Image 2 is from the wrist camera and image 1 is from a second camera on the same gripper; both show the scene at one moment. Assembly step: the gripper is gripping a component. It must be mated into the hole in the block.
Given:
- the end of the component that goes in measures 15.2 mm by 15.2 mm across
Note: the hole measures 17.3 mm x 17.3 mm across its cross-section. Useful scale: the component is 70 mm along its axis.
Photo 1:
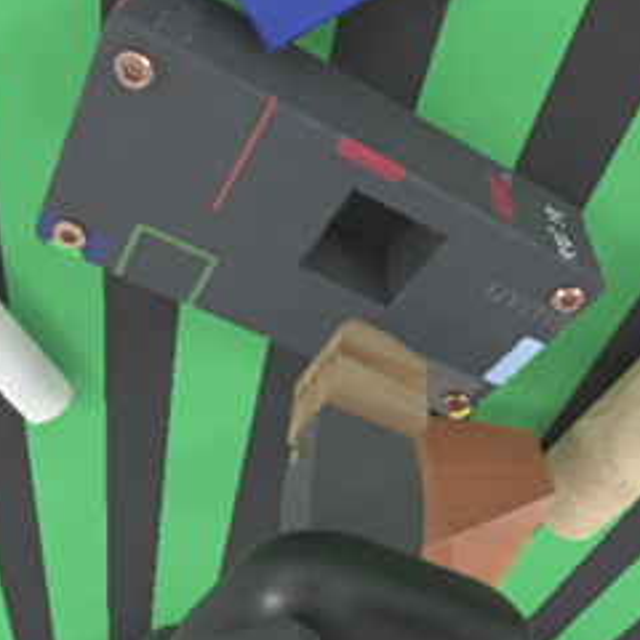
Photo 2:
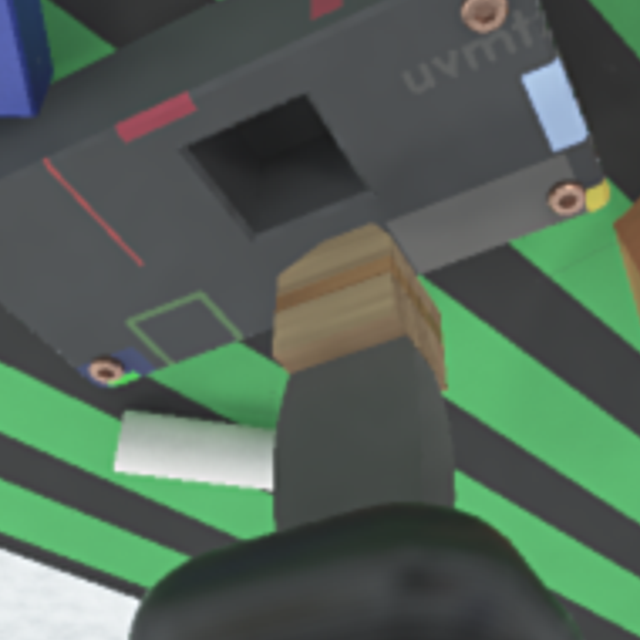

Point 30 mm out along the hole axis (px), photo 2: (271,349)
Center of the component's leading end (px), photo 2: (360,250)

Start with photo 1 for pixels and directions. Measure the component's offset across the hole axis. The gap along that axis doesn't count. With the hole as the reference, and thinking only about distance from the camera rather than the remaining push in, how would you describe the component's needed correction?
Closer to the camera

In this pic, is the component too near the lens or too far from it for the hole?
Too far
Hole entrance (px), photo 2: (279,173)
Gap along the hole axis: 6 mm

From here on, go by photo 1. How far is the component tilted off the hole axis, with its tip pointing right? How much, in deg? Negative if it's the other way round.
+1
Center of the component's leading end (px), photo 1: (360,340)
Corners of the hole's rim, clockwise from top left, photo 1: (353,192), (447,241), (387,310), (299,269)
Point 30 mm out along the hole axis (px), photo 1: (371,394)
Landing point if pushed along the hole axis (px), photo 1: (361,316)
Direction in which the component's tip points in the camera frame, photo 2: [-0.01, -0.71, 0.70]

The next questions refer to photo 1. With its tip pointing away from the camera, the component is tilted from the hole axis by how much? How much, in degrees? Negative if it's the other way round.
+1

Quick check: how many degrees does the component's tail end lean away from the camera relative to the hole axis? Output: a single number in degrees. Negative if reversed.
-1
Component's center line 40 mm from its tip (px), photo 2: (364,523)

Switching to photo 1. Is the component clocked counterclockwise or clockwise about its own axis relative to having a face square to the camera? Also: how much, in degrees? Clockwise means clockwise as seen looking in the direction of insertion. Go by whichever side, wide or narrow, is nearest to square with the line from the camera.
Clockwise, 29°
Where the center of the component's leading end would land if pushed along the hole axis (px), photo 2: (358,220)
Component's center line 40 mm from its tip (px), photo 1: (351,551)
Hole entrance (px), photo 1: (371,255)
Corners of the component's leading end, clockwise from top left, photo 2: (323,241), (372,222), (396,258), (348,276)
